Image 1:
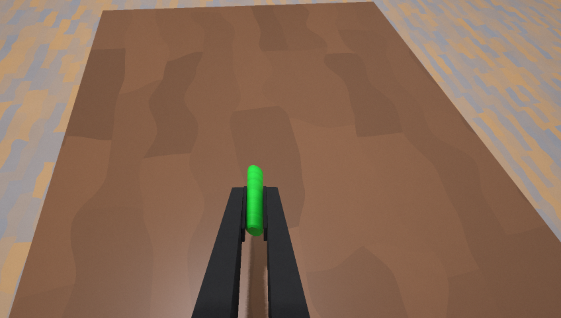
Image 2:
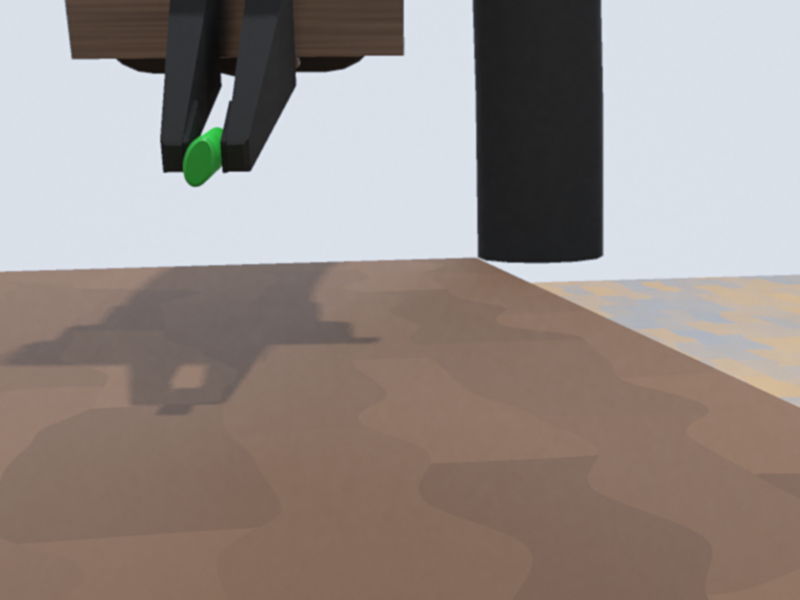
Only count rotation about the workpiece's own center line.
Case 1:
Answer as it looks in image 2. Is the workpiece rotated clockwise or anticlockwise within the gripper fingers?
Clockwise
